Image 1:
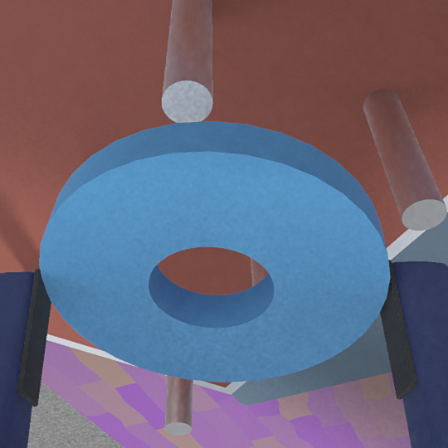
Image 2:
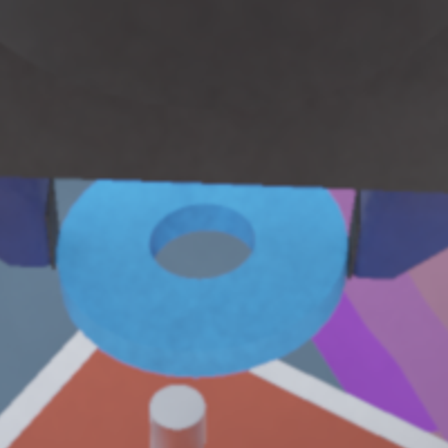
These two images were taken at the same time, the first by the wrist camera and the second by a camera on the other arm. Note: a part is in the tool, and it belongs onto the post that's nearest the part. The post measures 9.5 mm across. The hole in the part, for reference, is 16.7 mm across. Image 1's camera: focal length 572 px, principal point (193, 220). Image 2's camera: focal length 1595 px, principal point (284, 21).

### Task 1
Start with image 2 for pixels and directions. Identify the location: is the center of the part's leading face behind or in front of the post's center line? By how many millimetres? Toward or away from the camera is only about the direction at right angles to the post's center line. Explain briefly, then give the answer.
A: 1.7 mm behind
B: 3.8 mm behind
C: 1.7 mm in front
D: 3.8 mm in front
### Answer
Image 2: leading end at (204, 267), post at (177, 406)
Image 1: leading end at (213, 257), post at (187, 103)
Let g be the gap along the axis, d the offset away from image 2's camera, and s the offset to the right in image 2
s ≈ 4.5 mm
In image 2 it looks 21.6 mm out along the axis: 0.62 g + 0.78 d - 0.01 s = 21.6
In image 1 it looks 20.9 mm out along the axis: 0.54 g - 0.83 d - 0.12 s = 20.9
Solving: g = 37.1 mm, d = -1.7 mm
Answer: C
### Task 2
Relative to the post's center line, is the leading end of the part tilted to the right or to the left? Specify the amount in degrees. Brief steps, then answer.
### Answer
Leading end at (204, 267)
10 mm back along its center line: (201, 222)
If it were straight, that would be at (204, 222)
The difference has a component of 3.5 px to the left
At about 6.44 px/mm, that's 3.5 / 6.44 = 0.5 mm
Its tail end leans asin(0.5 / 10) = 3° that way, so its leading end points to the right
Answer: right, 3°
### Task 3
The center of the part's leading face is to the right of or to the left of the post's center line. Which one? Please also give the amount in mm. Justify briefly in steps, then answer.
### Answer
Leading end at (204, 267), post at (177, 406)
Gap along the axis ≈ 36.9 mm
Pushed straight on, it lands at (203, 414)
Its miss has a component of 26.2 px to the right
Scale that way ≈ 5.77 px/mm
Offset = 26.2 / 5.77 = 4.5 mm
Answer: right, 4.5 mm
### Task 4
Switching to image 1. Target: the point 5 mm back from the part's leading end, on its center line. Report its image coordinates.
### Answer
(211, 284)
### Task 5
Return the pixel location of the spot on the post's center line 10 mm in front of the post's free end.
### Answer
(185, 135)
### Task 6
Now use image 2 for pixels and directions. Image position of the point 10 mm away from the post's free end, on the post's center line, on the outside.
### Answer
(177, 369)
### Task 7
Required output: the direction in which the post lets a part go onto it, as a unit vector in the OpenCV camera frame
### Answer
[-0.03, 0.79, 0.61]
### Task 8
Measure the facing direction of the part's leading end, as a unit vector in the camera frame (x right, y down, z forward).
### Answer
[0.02, 0.80, 0.60]
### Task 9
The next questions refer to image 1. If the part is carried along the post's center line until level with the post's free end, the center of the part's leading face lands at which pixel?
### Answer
(212, 110)
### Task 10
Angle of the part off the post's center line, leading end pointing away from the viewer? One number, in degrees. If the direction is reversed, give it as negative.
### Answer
+1
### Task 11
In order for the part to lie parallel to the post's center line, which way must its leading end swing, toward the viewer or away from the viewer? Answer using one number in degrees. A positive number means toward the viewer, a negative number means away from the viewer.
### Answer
+1
